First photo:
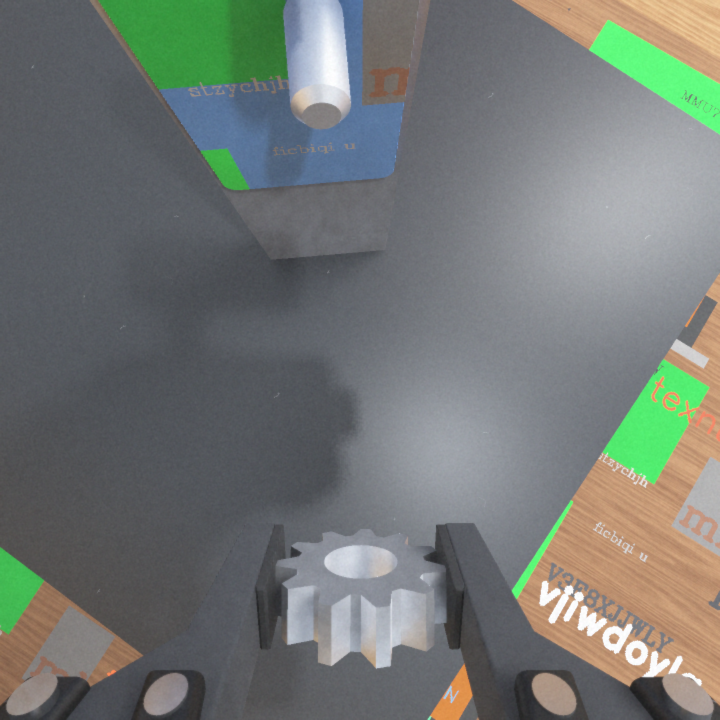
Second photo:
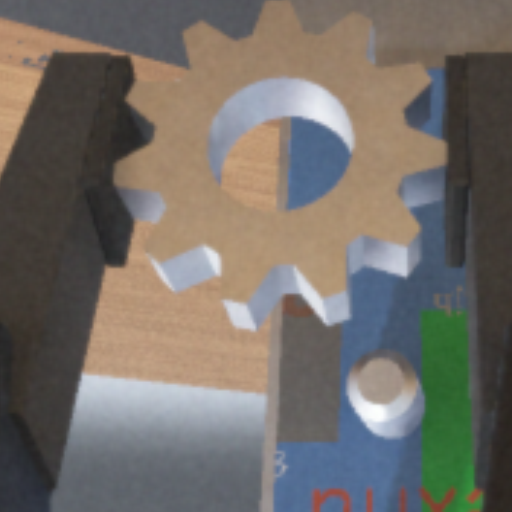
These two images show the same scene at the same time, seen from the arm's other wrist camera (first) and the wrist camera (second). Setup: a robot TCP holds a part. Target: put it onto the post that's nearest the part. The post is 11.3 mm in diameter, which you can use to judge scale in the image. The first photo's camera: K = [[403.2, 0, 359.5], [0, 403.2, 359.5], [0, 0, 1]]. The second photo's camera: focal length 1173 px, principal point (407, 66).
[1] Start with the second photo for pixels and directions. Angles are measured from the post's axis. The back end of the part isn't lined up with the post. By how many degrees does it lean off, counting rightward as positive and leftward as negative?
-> +5°
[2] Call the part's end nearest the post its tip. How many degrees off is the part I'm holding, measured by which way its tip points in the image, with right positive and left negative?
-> -5°
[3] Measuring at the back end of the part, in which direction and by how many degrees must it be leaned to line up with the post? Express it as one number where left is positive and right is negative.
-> +5°
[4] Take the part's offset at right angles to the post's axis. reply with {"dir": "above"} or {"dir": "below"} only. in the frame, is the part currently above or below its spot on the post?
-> {"dir": "above"}
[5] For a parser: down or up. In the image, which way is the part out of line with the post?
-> up
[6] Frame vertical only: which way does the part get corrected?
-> Toward the bottom
